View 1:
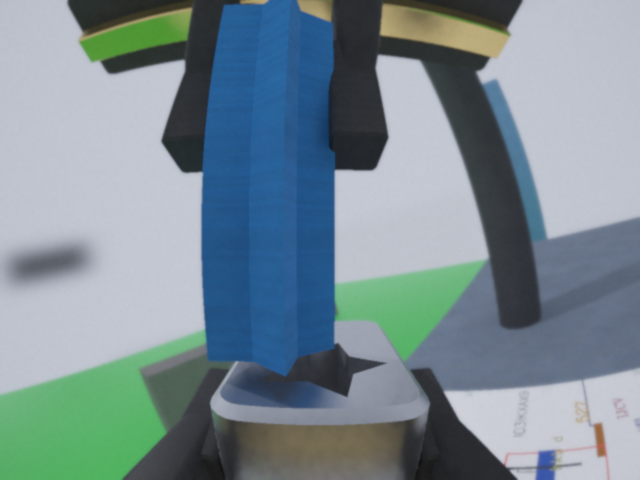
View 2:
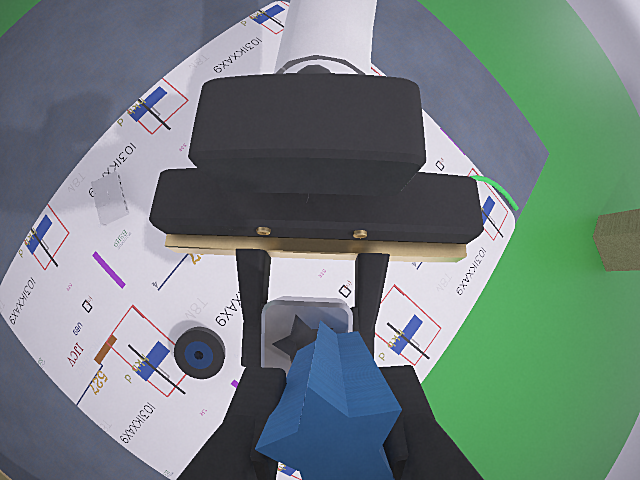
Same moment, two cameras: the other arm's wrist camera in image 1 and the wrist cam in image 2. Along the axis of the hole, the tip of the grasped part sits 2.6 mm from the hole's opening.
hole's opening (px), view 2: (305,346)
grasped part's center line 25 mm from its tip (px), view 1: (267,192)
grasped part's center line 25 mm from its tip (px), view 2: (331,376)

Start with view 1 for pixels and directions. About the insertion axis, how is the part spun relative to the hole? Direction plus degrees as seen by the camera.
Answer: CCW 2.7°
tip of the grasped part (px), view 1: (269,348)

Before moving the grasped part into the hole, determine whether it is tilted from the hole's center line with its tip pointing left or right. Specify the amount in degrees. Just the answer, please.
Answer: 0.0°
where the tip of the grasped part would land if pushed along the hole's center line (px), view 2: (330,348)

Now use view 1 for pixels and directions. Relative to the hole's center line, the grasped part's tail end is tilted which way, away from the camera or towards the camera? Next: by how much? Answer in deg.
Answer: 0.0°
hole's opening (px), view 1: (320,365)
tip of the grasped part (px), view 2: (330,350)
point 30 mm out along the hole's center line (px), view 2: (295,375)

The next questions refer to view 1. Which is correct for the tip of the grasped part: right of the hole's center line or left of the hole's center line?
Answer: left

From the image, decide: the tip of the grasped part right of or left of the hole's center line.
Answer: left

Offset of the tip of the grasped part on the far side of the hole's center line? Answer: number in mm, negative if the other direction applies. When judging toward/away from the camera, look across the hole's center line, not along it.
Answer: 1.2
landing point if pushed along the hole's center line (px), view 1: (270,362)
